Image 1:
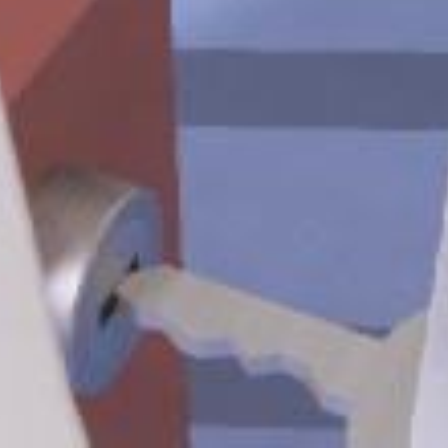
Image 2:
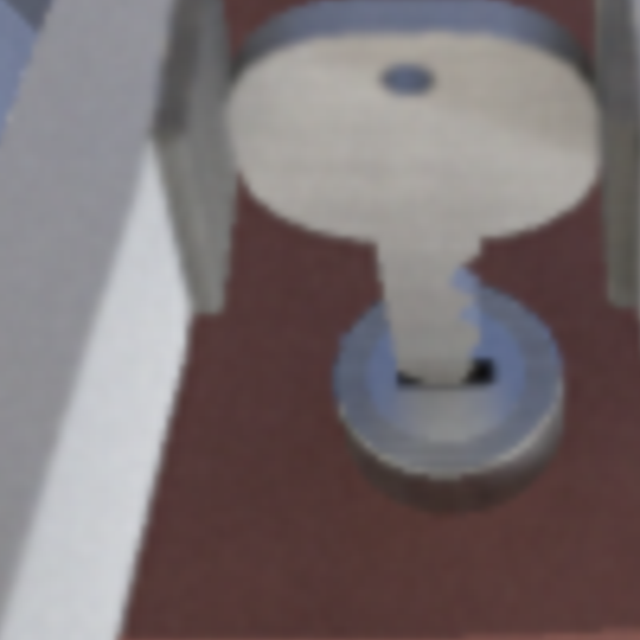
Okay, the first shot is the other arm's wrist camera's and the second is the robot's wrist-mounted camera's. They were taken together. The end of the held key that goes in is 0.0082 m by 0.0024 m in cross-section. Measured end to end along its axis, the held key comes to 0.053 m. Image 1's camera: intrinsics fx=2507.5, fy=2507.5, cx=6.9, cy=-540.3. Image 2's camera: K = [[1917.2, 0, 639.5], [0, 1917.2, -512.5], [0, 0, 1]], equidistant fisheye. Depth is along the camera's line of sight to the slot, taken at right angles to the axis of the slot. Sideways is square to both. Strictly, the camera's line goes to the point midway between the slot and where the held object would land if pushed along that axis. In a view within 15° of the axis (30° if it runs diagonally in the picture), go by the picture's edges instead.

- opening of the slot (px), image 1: (119, 291)
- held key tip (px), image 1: (120, 291)
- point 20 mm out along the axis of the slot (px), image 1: (307, 357)
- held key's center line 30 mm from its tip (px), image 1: (407, 394)
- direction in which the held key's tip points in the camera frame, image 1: [-0.87, -0.17, 0.46]
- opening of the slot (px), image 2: (446, 373)
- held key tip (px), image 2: (446, 373)
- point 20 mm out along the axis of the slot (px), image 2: (430, 262)
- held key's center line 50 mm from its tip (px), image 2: (405, 40)
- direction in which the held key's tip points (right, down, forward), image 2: [-0.02, 0.81, 0.58]
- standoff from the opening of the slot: 0.2 mm
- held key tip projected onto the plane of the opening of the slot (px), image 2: (446, 374)
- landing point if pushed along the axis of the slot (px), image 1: (119, 290)

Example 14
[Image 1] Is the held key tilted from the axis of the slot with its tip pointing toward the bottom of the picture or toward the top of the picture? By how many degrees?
up, 0.4°
